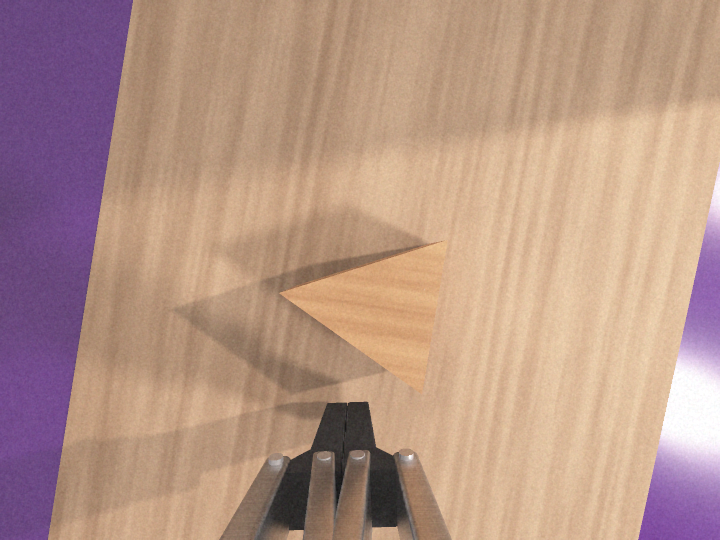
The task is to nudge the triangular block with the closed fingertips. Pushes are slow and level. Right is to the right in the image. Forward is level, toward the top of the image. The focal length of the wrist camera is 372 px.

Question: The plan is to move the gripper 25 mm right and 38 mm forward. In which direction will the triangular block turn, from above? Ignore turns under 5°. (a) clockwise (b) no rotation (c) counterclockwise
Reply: c

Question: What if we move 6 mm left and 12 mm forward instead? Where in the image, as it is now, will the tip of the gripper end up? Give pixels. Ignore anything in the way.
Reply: [333, 394]
